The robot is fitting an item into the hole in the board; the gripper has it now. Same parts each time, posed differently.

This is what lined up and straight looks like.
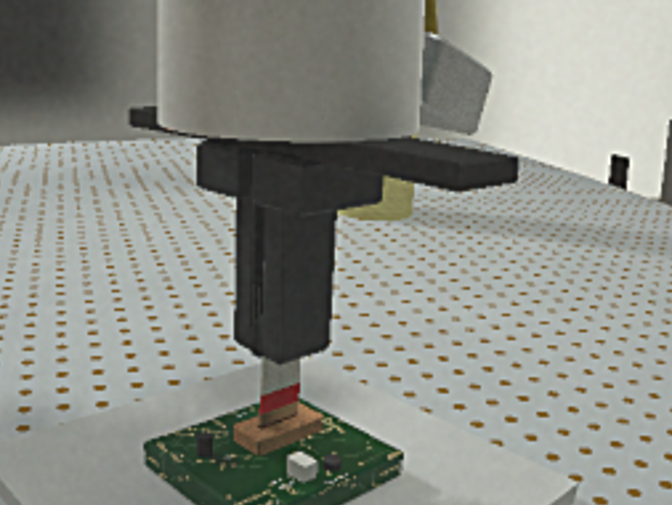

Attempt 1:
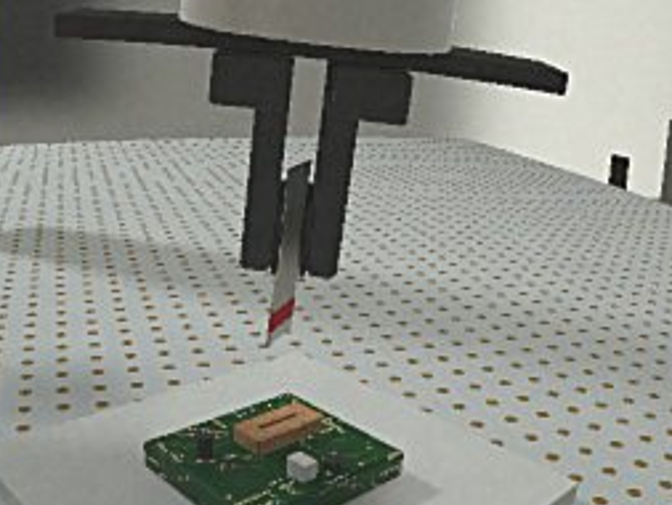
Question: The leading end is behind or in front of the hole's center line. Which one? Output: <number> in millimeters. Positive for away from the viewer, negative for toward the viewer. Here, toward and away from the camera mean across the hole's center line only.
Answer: 2.5
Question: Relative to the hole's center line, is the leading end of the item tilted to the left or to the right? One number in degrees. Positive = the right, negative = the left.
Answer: -5
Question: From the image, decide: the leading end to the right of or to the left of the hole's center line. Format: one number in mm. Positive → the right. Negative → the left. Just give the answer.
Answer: -1.0
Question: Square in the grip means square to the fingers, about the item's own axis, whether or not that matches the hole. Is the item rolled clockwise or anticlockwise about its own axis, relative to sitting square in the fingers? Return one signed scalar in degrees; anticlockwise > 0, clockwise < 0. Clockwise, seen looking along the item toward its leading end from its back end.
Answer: -25
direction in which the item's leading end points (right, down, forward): [-0.09, 0.91, 0.41]

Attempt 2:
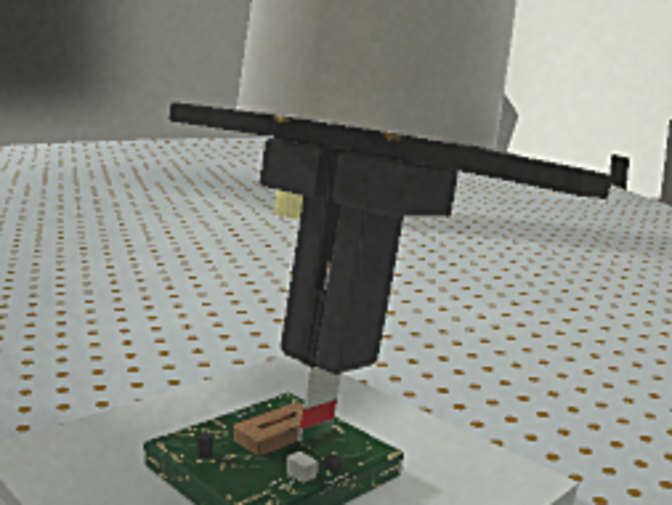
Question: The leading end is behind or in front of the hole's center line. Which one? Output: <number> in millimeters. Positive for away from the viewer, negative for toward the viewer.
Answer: -10.9
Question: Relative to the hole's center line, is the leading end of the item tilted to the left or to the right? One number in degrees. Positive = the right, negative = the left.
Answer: -6
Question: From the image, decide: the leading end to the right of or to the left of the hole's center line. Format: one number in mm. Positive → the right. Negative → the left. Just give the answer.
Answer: 10.6
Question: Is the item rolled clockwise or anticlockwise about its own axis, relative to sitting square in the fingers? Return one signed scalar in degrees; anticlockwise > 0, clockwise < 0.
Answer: 0
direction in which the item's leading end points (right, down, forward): [-0.14, 0.97, 0.22]
